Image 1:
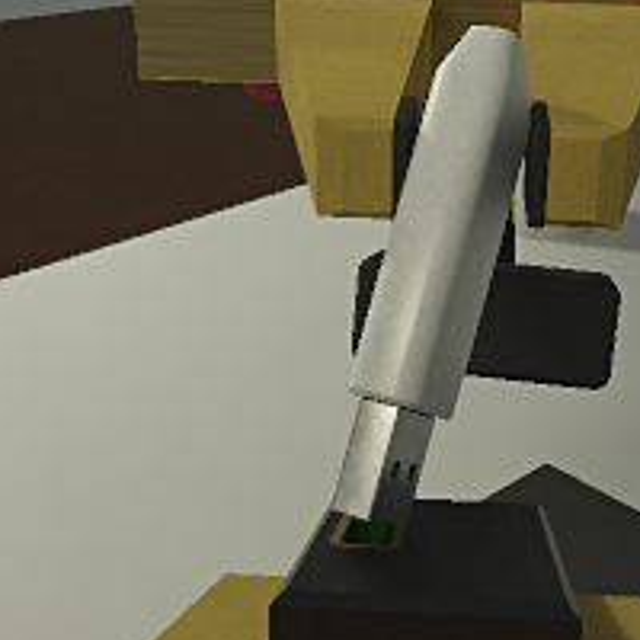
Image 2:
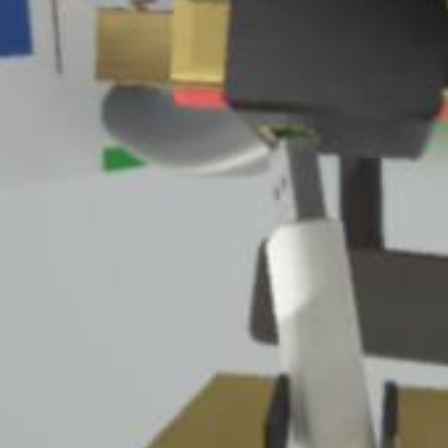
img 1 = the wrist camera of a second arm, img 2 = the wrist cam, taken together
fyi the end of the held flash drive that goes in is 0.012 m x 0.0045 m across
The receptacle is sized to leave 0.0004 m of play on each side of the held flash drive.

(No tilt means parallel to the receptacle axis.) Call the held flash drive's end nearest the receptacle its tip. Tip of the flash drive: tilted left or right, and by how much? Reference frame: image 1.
Left by 13°
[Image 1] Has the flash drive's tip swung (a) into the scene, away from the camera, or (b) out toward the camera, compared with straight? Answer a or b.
b
